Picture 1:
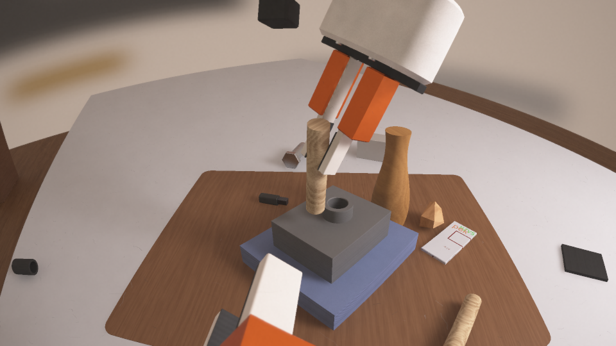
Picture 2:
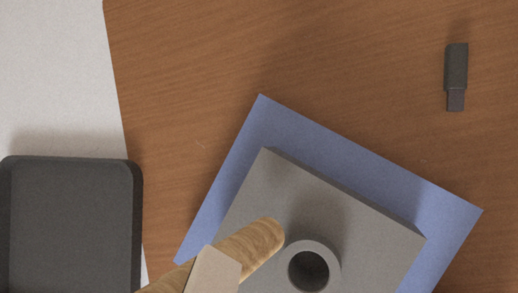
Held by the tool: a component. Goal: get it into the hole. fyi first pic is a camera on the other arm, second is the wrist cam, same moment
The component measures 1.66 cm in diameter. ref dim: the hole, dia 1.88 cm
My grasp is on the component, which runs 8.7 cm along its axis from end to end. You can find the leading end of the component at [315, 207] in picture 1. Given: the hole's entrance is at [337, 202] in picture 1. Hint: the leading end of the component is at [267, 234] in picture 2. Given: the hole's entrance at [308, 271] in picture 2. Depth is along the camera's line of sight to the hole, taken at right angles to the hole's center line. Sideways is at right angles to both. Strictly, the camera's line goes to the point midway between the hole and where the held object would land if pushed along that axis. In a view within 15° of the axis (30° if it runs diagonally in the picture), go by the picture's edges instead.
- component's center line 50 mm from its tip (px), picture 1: [317, 163]
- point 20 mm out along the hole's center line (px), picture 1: [338, 184]
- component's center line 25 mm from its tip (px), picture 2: [239, 254]
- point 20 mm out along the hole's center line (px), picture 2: [302, 289]
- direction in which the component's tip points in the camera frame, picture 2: [0.46, -0.09, 0.88]
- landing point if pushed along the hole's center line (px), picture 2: [269, 232]
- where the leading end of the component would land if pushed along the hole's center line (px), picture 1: [315, 211]

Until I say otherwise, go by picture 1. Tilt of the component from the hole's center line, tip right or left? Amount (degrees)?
left, 2.5°

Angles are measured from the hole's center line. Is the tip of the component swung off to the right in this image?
No.

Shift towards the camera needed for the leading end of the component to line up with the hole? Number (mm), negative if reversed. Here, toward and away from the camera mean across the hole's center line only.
-14

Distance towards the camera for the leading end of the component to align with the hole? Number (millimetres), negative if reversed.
-14

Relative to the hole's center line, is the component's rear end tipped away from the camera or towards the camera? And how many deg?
towards, 13.3°

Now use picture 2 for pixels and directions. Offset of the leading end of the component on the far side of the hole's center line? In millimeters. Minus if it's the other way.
-6

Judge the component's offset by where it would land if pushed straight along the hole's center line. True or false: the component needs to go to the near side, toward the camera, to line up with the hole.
False
